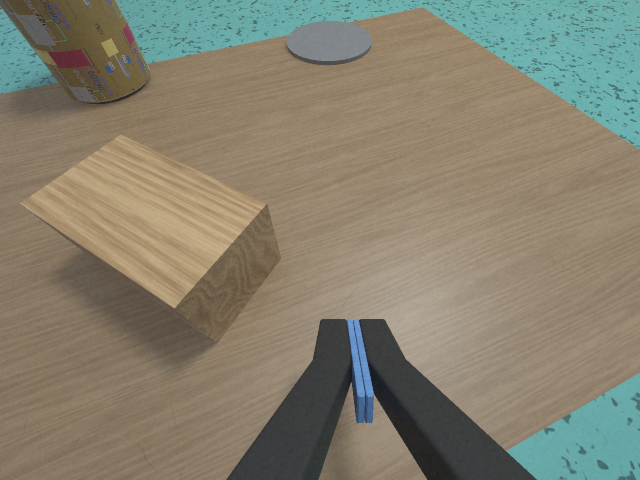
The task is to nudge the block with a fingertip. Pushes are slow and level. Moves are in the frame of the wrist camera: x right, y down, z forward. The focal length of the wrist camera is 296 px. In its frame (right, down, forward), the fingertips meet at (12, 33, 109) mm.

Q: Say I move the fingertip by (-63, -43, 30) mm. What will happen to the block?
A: It slides, and turns counterclockwise by about 10° (seen from above).

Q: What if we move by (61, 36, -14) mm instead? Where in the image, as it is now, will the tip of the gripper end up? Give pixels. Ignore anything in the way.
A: (547, 454)

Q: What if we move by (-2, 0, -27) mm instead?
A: (355, 359)

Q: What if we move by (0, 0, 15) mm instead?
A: (348, 319)

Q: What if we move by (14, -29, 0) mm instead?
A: (391, 250)

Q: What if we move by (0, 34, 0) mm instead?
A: (352, 422)

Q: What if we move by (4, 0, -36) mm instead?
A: (385, 373)

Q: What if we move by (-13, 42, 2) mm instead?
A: (317, 440)

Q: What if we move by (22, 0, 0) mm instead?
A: (413, 329)
